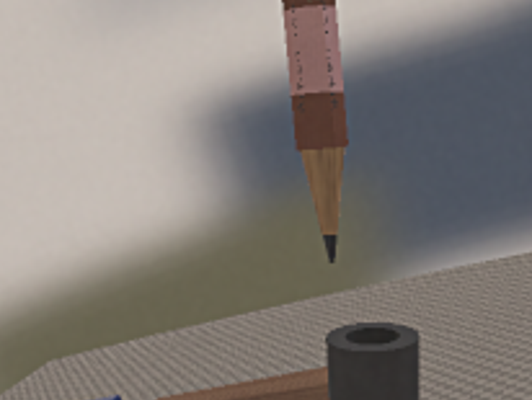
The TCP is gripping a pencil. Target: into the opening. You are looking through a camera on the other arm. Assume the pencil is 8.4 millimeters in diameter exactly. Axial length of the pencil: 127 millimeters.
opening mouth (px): (372, 335)
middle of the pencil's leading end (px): (332, 262)
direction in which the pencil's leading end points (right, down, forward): [0.09, 0.93, 0.35]
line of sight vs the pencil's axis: 80 deg
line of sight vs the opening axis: 72 deg
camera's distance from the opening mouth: 13.4 cm
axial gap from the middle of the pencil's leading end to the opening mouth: 11.0 mm
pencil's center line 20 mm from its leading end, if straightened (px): (326, 141)
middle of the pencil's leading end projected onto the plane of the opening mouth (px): (334, 325)
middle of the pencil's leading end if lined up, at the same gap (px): (370, 269)
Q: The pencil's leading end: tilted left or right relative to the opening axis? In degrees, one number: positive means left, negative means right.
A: -2
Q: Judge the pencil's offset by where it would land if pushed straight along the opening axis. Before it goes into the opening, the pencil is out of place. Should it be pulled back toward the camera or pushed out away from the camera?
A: Pulled back
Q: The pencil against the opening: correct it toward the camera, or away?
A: toward the camera
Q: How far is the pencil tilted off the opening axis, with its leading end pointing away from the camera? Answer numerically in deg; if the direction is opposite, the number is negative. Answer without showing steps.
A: -3
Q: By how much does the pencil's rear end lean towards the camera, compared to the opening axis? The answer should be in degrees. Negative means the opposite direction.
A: -3
